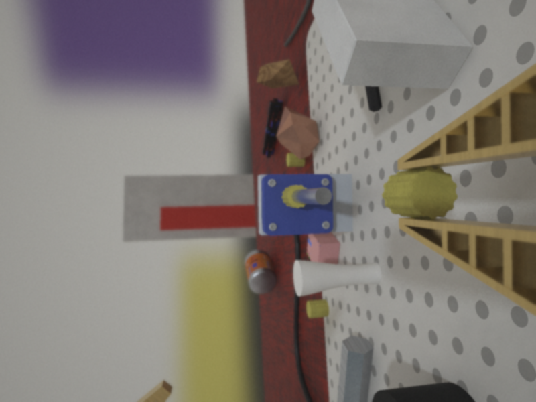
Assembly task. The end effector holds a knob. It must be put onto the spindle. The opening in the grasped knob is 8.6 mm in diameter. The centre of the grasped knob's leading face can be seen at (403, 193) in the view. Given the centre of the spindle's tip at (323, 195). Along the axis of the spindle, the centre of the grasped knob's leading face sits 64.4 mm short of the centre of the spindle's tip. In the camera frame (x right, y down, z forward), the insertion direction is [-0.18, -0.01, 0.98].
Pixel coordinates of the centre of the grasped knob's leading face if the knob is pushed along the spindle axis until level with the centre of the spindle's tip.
(331, 195)
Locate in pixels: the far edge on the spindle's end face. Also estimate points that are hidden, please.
(331, 195)
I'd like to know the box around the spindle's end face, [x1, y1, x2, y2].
[315, 187, 331, 204]
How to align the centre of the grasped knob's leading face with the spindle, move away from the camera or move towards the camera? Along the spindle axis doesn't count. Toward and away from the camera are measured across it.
Towards
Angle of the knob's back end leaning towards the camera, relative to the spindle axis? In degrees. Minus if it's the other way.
0
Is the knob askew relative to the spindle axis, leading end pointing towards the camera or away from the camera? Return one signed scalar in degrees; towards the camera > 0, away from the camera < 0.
0
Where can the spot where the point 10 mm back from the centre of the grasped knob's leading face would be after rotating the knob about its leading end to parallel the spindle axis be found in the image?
(422, 193)
